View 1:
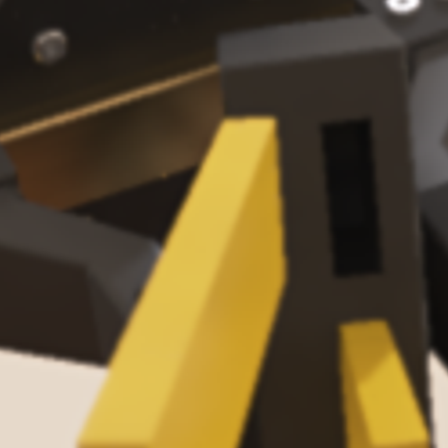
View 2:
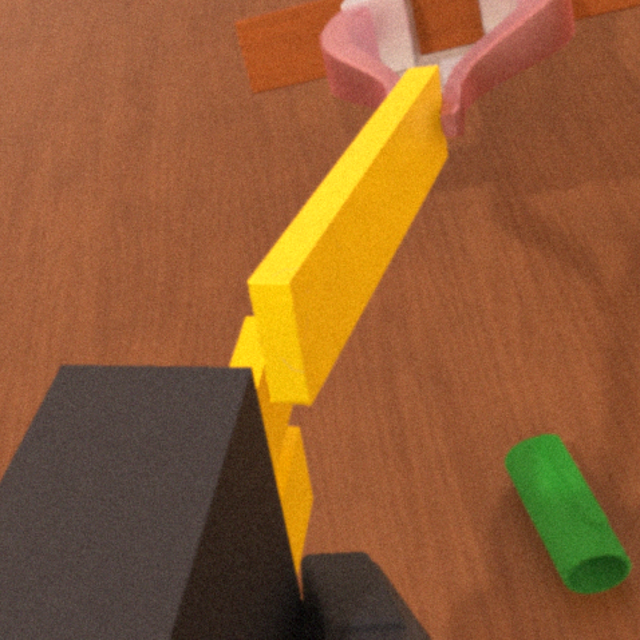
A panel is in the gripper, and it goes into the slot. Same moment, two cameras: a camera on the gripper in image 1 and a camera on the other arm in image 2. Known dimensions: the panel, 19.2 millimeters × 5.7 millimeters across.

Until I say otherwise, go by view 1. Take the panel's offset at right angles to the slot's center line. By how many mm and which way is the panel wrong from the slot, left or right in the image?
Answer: 12.8 mm left
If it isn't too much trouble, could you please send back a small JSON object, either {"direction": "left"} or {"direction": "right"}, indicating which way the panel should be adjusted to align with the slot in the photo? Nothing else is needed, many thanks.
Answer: {"direction": "right"}
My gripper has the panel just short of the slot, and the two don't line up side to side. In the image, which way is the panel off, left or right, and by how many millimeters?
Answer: Left, 12.8 mm
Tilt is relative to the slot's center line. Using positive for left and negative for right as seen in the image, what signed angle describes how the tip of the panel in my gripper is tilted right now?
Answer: -7°
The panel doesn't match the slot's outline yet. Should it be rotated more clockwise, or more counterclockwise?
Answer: It should be rotated more counterclockwise.
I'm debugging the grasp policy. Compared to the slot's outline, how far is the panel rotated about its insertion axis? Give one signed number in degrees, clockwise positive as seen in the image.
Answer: 2°
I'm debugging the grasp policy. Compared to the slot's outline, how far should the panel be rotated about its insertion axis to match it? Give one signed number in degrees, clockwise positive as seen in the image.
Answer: -2°
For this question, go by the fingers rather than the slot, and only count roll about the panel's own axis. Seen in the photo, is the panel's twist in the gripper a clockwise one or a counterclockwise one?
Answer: It's a counterclockwise twist.
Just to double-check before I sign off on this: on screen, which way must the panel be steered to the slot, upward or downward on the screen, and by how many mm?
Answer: Downward, 3.0 mm
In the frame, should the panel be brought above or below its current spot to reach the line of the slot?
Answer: Below
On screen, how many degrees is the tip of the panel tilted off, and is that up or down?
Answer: 8°, up
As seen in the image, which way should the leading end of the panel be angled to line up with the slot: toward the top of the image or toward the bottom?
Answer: bottom
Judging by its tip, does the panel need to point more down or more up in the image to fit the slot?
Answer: down
